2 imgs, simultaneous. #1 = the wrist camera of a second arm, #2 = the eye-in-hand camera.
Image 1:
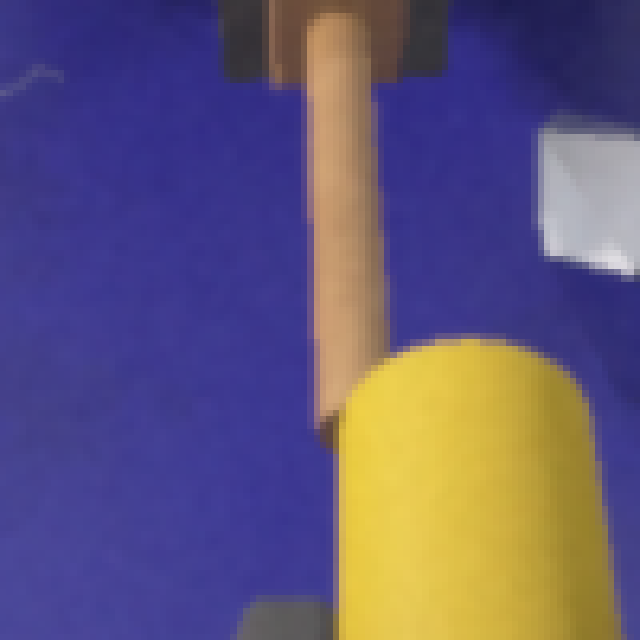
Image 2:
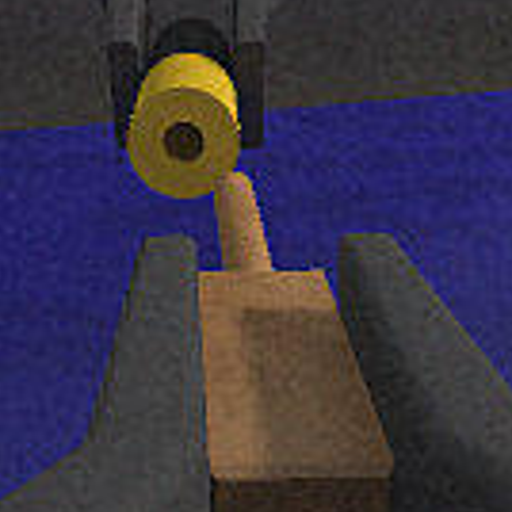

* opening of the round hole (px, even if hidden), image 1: [465, 430]
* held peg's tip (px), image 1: [357, 432]
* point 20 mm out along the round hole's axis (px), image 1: [448, 191]
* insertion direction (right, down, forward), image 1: [0.00, 0.56, -0.83]
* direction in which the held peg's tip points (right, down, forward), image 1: [0.03, 0.57, -0.82]
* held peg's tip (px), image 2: [233, 190]
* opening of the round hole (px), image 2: [183, 142]
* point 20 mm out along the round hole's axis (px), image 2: [178, 194]
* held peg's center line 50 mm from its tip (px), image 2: [272, 399]
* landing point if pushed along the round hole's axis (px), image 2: [232, 180]
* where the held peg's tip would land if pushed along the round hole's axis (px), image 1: [357, 487]
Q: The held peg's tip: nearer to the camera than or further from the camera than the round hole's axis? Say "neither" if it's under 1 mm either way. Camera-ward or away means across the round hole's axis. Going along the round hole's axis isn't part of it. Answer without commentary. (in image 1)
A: further
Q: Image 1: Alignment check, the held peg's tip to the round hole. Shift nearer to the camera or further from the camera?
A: nearer
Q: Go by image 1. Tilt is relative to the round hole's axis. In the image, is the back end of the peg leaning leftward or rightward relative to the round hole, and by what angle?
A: Leftward, 2.0°
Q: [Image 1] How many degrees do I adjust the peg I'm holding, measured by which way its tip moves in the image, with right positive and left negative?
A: -2.0°
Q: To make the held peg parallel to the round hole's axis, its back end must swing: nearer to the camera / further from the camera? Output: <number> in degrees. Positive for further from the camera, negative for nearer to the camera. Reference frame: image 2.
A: 0.9
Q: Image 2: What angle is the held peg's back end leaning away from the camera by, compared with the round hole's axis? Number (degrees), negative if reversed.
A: -0.9
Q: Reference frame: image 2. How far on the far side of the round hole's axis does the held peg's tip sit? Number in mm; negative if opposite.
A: 4.5
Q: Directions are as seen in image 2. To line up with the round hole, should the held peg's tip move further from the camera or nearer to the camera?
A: nearer
